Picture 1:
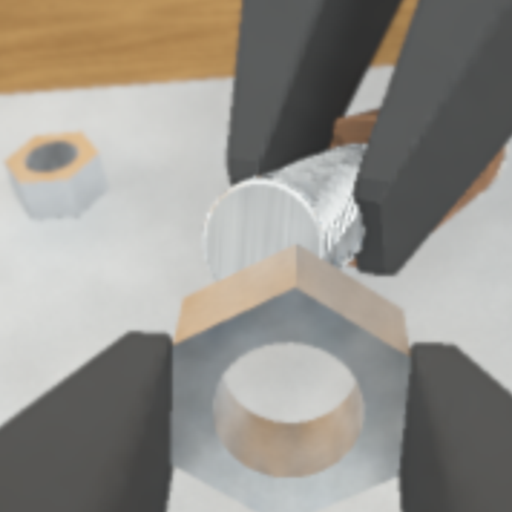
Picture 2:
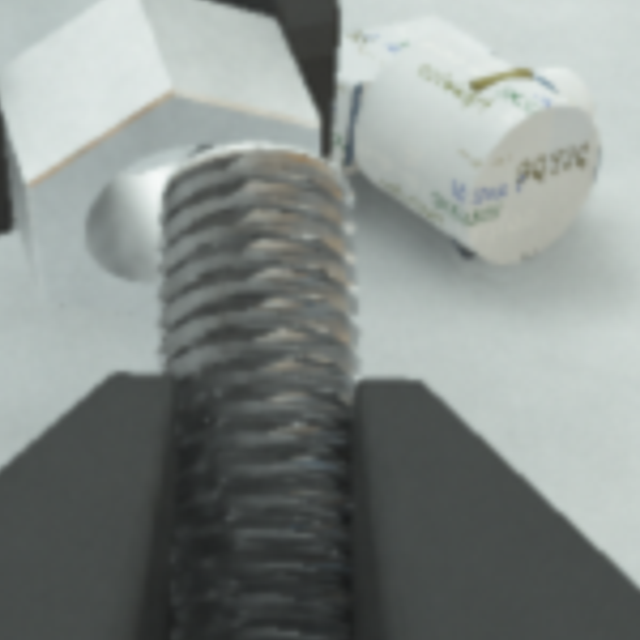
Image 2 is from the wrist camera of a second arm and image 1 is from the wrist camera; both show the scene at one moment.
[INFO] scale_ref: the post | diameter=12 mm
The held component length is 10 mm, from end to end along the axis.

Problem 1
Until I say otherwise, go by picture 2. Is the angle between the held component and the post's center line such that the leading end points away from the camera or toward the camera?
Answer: toward
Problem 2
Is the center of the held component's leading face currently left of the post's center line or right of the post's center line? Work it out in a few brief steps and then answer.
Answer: Leading end at [178, 216], post at [255, 194]
Gap along the axis ≈ 4.2 mm
Pushed straight on, it lands at [178, 273]
Its miss has a component of 77.9 px left
Scale that way ≈ 16.06 px/mm
Offset = 77.9 / 16.06 = 4.9 mm
Final answer: left
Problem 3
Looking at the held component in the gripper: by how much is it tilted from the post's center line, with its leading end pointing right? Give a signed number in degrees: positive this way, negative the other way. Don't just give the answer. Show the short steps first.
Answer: Leading end at [178, 216]
10 mm back along its center line: [139, 111]
If it were straight, that would be at [178, 89]
The difference has a component of 39.5 px left
At about 14.84 px/mm, that's 39.5 / 14.84 = 2.7 mm
Its rear end leans asin(2.7 / 10) = 16° that way, so its leading end points right
Final answer: 16
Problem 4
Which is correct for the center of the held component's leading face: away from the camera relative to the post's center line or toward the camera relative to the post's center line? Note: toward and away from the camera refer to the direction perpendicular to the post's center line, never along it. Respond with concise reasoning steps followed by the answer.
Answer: Picture 2: leading end at [178, 216], post at [255, 194]
Picture 1: leading end at [290, 360], post at [261, 244]
Let g be the gap along the axis, d the offset away from picture 2's camera, and s the offset to the right in picture 2
s ≈ -4.9 mm
In picture 2 it looks -1.3 mm out along the axis: 0.84 g - 0.55 d - 0.01 s = -1.3
In picture 1 it looks 10.2 mm across the axis (down is positive): 0.83 d - 0.56 s = 10.2
Solving: g = 4.3 mm, d = 9.0 mm
Final answer: away
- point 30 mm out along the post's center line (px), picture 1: [138, 307]
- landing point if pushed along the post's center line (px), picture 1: [302, 349]
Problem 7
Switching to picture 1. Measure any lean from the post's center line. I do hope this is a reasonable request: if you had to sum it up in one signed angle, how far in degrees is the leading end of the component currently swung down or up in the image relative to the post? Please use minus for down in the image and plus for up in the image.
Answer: +11°
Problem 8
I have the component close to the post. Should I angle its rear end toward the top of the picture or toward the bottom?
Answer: Top
